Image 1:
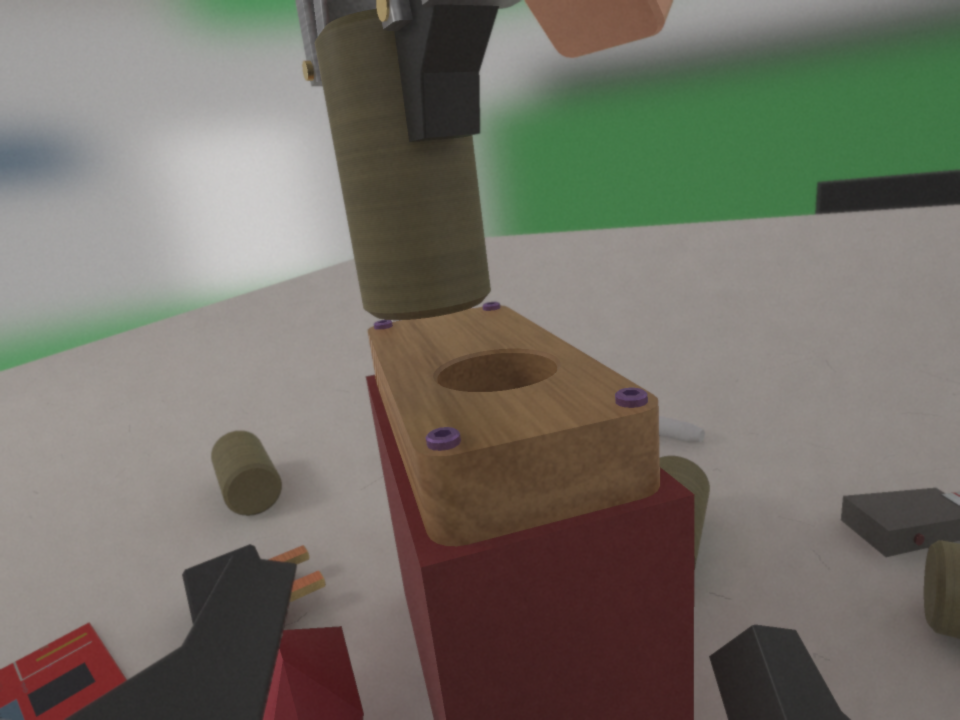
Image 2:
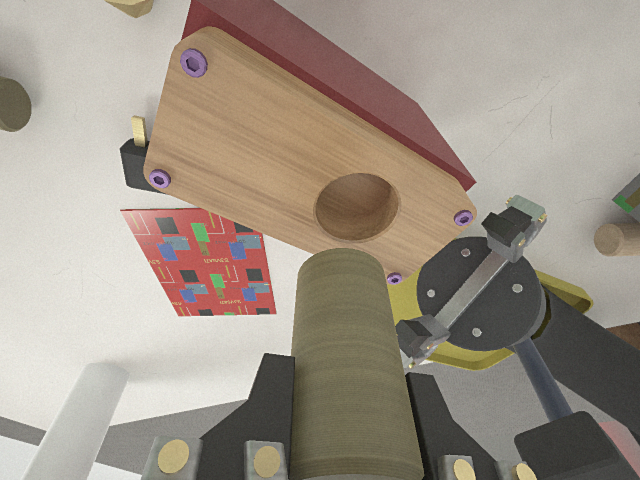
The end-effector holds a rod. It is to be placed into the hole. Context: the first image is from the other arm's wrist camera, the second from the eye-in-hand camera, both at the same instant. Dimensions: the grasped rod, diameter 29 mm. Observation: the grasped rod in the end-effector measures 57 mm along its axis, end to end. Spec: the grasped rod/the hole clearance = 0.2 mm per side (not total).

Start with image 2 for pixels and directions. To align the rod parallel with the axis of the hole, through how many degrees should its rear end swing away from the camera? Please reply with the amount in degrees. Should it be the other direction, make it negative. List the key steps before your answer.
If it were straight, the rod would be seen about 49° from end-on
It's seen about 48° from end-on
Its rear end leans 49 - 48 = 1° nearer to the camera, so its leading end points further from the camera
Answer: 1

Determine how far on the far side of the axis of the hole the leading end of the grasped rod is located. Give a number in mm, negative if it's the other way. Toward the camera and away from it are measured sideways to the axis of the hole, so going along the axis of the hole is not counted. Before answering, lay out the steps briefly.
Image 2: leading end at (340, 275), hole at (356, 211)
Image 1: leading end at (428, 306), hole at (496, 368)
Let g be the gap along the axis, d the offset away from image 2's camera, and s the offset to the right in image 2
s ≈ -8.4 mm
In image 2 it looks 20.1 mm out along the axis: 0.61 g + 0.79 d + 0.05 s = 20.1
In image 1 it looks 15.5 mm out along the axis: 0.95 g - 0.27 d - 0.19 s = 15.5
Solving: g = 18.1 mm, d = 12.0 mm
Answer: 12.0

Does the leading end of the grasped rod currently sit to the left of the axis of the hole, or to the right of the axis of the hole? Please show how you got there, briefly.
Leading end at (340, 275), hole at (356, 211)
Gap along the axis ≈ 18.1 mm
Pushed straight in, it lands at (337, 239)
Its miss has a component of 23.0 px to the left
Scale that way ≈ 2.74 px/mm
Offset = 23.0 / 2.74 = 8.4 mm
Answer: left

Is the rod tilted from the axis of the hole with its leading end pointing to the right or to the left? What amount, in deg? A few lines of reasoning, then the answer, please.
Leading end at (340, 275)
50 mm back along its center line: (350, 448)
If it were straight, that would be at (356, 448)
The difference has a component of 5.9 px to the left
At about 4.62 px/mm, that's 5.9 / 4.62 = 1.3 mm
Its rear end leans asin(1.3 / 50) = 1° that way, so its leading end points to the right
Answer: 1 degree right
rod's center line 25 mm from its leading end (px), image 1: (411, 192)
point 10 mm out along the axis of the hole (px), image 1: (492, 328)
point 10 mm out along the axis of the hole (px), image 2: (360, 229)
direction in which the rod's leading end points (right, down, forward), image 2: [0.01, -0.66, 0.75]
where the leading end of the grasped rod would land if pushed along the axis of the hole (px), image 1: (439, 381)
